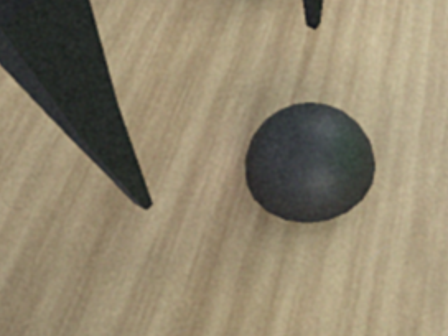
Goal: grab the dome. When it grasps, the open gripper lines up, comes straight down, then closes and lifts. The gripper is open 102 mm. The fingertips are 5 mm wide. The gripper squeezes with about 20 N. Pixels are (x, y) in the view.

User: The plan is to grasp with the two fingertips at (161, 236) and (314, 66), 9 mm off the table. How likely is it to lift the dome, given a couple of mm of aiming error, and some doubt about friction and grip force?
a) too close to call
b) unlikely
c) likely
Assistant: b
